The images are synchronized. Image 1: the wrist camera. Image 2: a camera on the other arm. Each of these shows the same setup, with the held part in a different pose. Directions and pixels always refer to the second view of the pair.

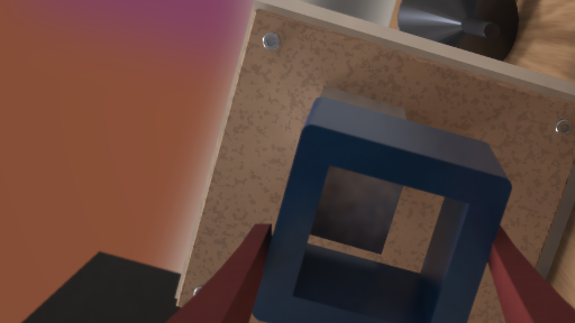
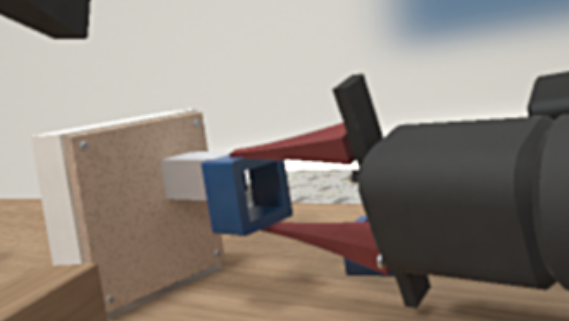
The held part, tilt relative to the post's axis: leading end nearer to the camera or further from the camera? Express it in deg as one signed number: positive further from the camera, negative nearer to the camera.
0

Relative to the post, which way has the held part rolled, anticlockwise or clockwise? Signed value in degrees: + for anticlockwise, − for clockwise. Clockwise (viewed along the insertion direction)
1
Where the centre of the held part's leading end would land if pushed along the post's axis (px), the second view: (232, 189)

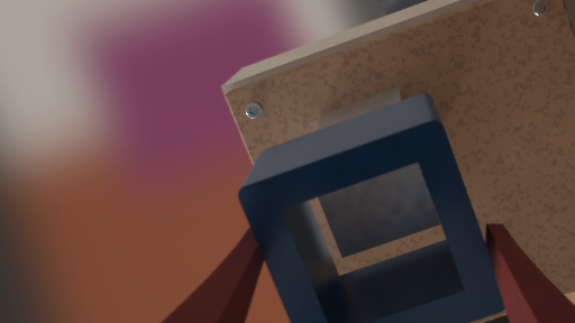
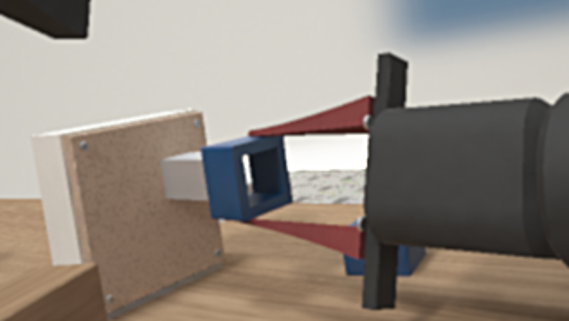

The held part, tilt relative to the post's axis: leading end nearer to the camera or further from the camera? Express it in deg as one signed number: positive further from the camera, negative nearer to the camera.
0

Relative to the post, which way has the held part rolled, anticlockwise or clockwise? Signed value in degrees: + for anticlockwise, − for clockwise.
0
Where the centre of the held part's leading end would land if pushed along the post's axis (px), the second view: (229, 175)

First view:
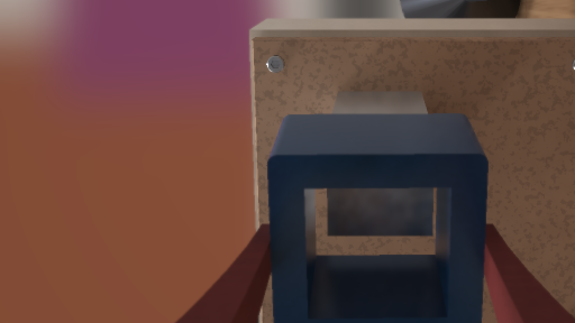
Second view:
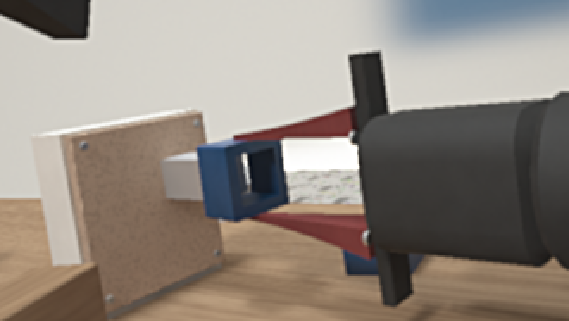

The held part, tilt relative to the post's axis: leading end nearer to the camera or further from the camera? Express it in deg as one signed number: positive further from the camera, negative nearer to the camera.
4

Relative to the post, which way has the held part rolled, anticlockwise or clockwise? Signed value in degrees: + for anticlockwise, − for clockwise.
0
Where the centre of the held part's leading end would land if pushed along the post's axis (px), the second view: (227, 174)
